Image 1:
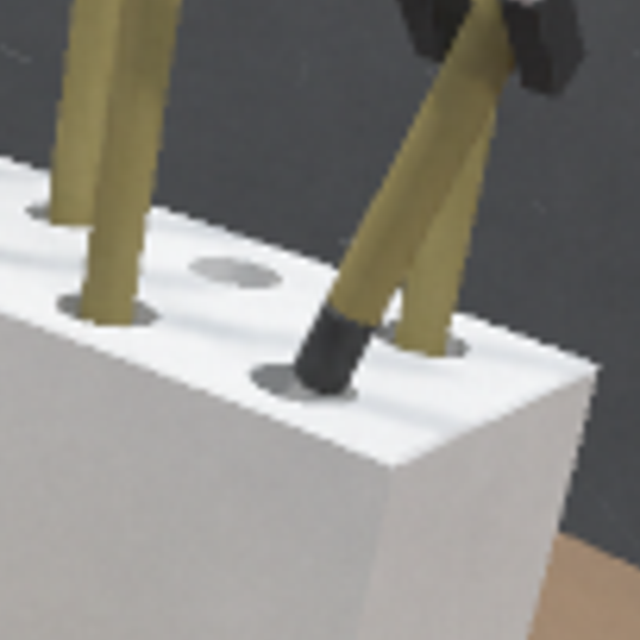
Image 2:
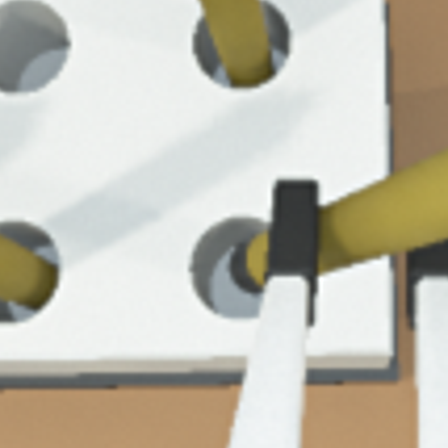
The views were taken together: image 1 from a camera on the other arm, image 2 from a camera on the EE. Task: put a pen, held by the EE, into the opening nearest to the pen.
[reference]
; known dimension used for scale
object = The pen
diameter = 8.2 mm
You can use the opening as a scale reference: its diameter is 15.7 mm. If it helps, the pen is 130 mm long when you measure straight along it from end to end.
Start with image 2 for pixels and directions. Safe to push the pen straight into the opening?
No. Swing the pen's rear end 17° to the left, pivoting on its leading end. Then slide it straight in.
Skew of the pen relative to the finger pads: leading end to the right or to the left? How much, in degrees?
left, 17°
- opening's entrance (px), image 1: (303, 384)
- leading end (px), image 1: (316, 381)
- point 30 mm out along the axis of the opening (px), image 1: (341, 179)
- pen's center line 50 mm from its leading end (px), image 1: (473, 76)
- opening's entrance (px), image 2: (241, 267)
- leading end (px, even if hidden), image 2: (254, 266)
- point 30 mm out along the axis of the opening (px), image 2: (224, 245)
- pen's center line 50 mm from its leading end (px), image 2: (347, 231)
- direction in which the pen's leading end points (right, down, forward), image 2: [-0.28, 0.29, 0.92]
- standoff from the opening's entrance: 1.0 mm
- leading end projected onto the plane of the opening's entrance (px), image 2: (254, 267)
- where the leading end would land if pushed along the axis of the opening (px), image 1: (315, 388)
